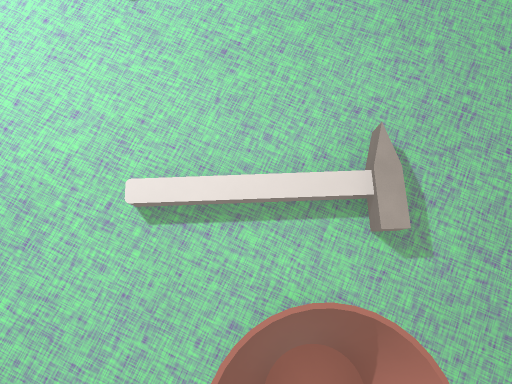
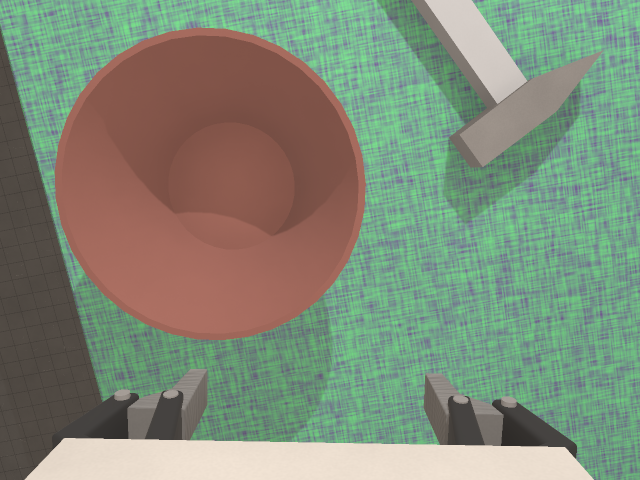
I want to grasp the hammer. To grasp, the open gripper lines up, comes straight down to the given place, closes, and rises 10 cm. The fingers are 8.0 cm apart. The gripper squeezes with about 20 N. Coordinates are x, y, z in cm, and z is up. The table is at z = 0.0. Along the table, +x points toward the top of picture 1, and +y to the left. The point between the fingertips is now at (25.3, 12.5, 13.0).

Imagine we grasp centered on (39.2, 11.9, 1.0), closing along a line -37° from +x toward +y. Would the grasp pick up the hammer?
No
